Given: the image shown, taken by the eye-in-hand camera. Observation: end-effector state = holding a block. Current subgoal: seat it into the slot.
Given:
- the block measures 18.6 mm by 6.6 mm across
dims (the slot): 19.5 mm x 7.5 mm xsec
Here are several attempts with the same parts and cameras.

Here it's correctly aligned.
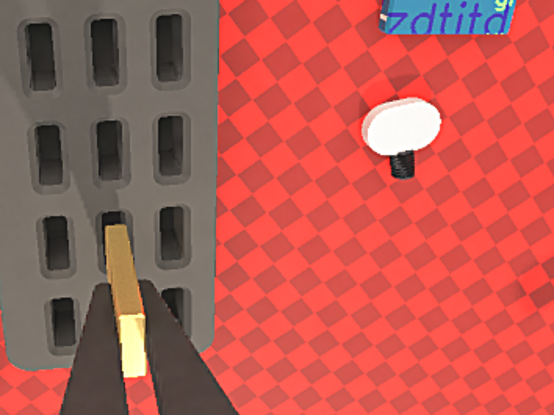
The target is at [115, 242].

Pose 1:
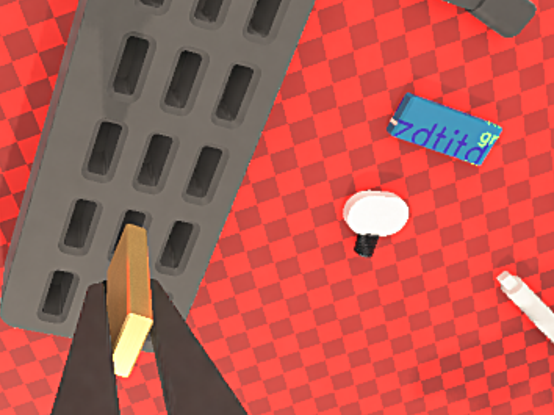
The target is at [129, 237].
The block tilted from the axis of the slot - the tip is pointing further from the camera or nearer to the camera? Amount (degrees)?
1° further

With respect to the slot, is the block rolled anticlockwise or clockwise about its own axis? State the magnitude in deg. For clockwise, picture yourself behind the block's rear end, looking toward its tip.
2° clockwise

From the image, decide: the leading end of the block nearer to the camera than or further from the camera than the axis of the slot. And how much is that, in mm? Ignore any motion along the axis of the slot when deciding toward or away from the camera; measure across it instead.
14.9 mm nearer

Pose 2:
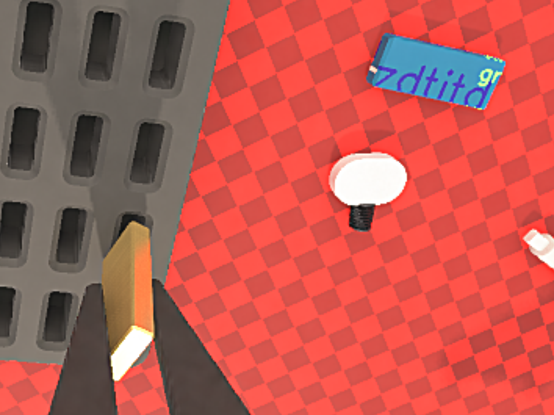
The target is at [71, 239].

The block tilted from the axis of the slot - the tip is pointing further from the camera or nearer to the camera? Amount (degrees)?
6° nearer

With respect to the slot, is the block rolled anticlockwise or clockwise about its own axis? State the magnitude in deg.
19° clockwise

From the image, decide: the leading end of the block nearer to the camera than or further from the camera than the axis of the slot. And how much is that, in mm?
3.1 mm further

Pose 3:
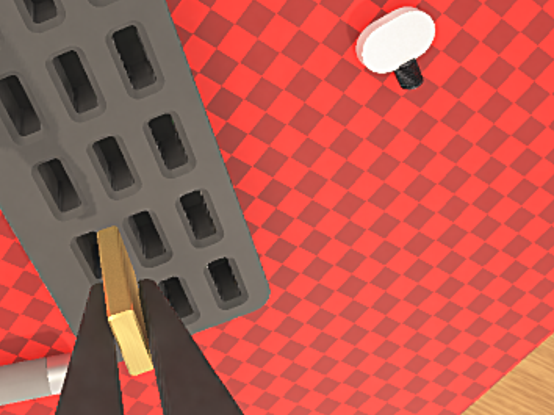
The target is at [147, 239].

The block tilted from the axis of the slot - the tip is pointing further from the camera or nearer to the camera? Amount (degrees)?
8° further

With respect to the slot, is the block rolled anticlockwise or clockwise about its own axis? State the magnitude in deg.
4° clockwise

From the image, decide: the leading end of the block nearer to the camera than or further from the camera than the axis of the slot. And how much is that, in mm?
7.6 mm nearer
